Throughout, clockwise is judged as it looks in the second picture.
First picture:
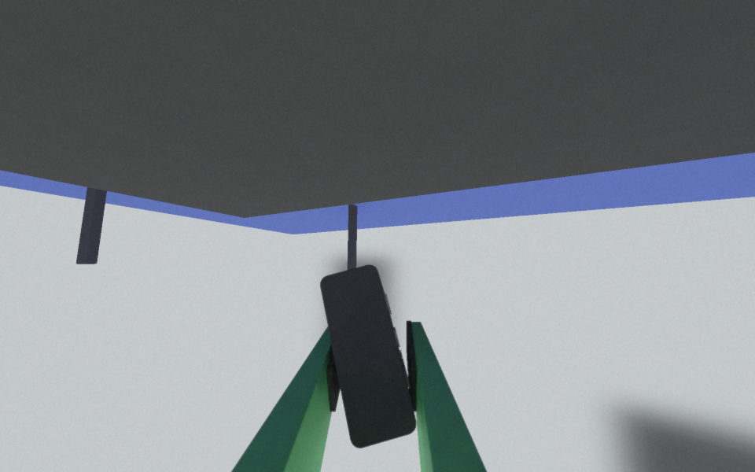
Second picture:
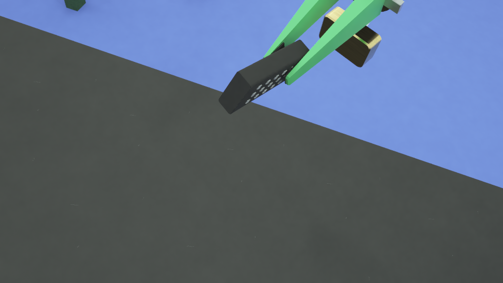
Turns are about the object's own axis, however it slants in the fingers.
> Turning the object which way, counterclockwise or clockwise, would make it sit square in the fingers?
counterclockwise

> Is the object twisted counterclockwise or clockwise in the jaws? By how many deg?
clockwise, 14.1°
